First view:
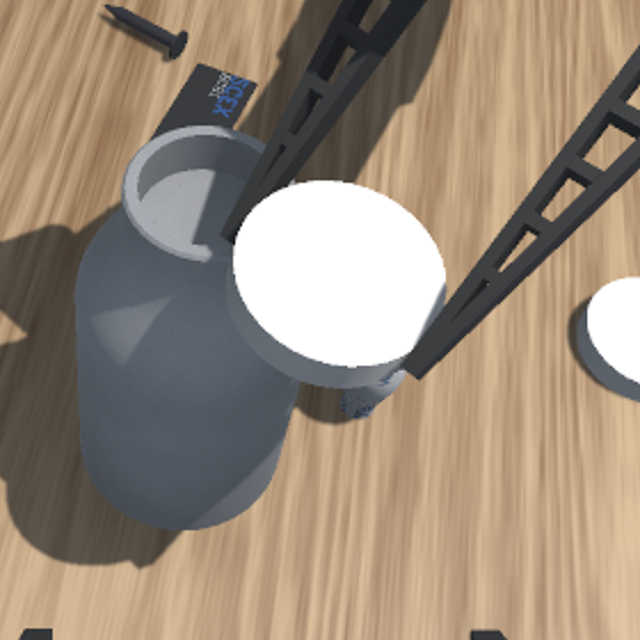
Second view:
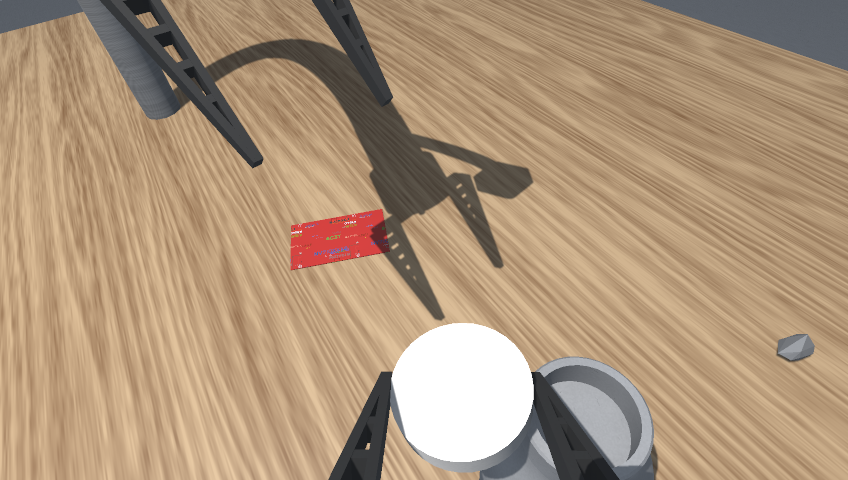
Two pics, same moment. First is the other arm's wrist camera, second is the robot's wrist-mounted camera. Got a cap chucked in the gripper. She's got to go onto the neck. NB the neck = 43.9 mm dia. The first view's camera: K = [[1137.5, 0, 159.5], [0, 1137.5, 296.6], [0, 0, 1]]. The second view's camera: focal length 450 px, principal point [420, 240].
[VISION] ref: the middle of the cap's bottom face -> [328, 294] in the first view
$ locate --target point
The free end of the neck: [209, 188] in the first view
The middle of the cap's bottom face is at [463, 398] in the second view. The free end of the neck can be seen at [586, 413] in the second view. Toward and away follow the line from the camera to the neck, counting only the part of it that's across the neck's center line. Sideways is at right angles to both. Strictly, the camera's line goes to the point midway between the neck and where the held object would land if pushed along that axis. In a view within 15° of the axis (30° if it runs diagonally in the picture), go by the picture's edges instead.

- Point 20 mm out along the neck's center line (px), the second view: [598, 389]
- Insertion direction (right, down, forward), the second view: [0.08, 0.67, 0.74]
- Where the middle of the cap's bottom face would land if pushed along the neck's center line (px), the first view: [326, 300]
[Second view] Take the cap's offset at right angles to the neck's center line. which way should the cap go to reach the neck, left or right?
right
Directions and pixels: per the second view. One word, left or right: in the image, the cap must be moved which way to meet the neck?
right
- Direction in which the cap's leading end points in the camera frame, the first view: [-0.11, 0.50, 0.86]
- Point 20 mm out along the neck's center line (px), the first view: [216, 133]
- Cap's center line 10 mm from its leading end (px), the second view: [460, 386]
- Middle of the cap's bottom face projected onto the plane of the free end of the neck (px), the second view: [463, 401]
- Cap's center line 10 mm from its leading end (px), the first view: [339, 272]
